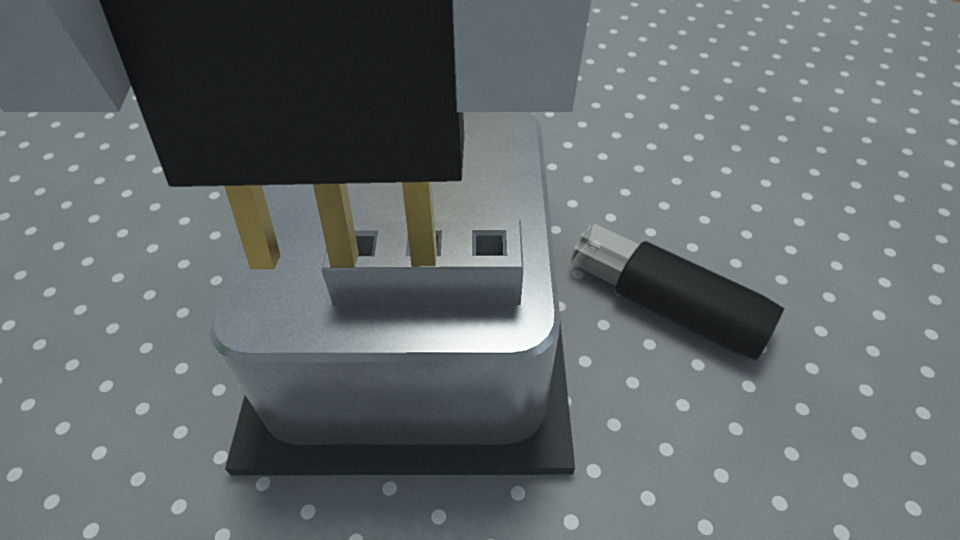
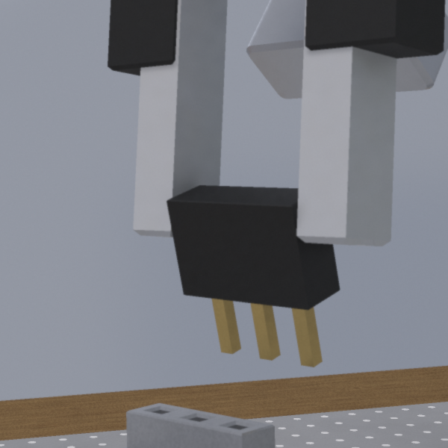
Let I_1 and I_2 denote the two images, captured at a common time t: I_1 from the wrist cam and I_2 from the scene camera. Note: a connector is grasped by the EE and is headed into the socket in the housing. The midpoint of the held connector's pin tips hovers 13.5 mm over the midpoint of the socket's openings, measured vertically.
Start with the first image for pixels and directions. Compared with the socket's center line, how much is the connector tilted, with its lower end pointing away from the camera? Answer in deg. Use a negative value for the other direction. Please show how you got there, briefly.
If it were straight, the connector would be seen about 42° from end-on
It's seen about 56° from end-on
Its tail end leans 56 - 42 = 14° farther from the camera, so its lower end points closer to the camera
=> -14
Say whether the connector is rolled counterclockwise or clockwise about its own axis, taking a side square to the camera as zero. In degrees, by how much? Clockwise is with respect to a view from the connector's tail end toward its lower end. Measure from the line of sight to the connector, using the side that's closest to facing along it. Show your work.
Across its lower end, its midline runs from x=253, y=262 to x=436, y=259
Square to the camera, that would run from x=249, y=278 to x=434, y=244
So it's rolled about 16° clockwise
=> Clockwise, 16°
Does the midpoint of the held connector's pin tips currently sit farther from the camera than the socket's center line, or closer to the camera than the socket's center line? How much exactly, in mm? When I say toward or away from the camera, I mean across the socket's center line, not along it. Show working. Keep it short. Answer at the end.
The first image: lower end at x=344, y=260, socket at x=424, y=243
The second image: lower end at x=270, y=356, socket at x=198, y=417
Let g be the gap along the axis, d the offset away from the first image's camera, and s the offset to the right in the first image
s ≈ -13.3 mm
In the first image it looks -1.3 mm out along the axis: 0.67 g + 0.74 d + 0.07 s = -1.3
In the second image it looks 14.4 mm out along the axis: 0.97 g - 0.2 d + 0.1 s = 14.4
Solving: g = 13.6 mm, d = -12.8 mm
=> Closer, 12.8 mm
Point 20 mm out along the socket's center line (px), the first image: x=414, y=158
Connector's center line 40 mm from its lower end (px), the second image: x=243, y=199
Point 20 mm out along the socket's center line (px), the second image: x=196, y=334
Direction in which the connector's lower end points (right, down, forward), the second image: [0.19, 0.96, 0.19]
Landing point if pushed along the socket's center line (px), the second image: x=271, y=412
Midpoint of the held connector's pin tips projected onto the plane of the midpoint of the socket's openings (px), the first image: x=359, y=312
